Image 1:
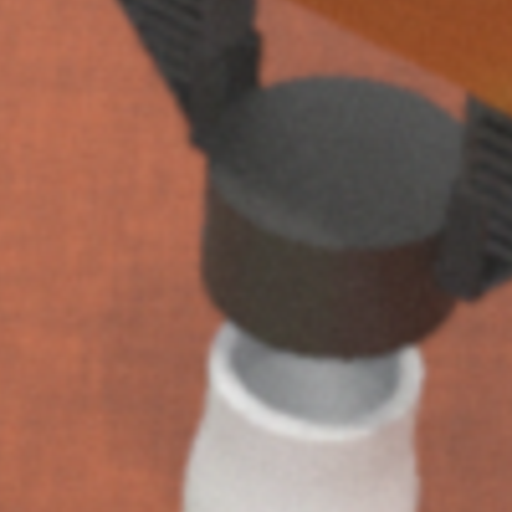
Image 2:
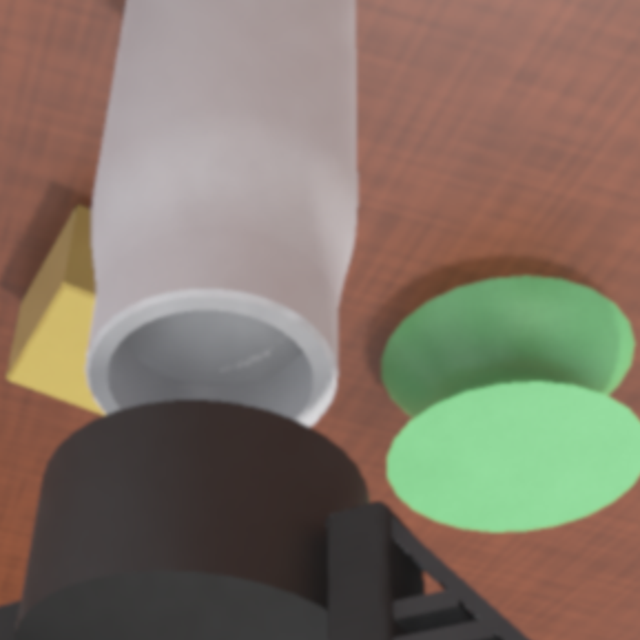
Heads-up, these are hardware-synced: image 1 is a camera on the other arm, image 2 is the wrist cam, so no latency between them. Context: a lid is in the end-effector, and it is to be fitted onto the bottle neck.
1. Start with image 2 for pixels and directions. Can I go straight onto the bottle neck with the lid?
Yes. It's lined up and straight, so push it straight on.
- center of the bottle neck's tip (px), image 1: (316, 361)
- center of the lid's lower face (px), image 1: (329, 271)
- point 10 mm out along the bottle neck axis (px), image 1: (323, 305)
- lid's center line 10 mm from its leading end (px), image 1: (336, 211)
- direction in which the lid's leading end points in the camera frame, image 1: [0.04, 0.74, 0.67]
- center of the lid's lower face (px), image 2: (202, 502)
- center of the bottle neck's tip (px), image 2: (208, 382)
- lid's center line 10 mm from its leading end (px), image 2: (195, 587)
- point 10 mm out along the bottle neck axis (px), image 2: (202, 455)
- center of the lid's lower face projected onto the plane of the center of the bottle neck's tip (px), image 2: (211, 382)
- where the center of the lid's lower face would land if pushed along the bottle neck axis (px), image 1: (318, 362)
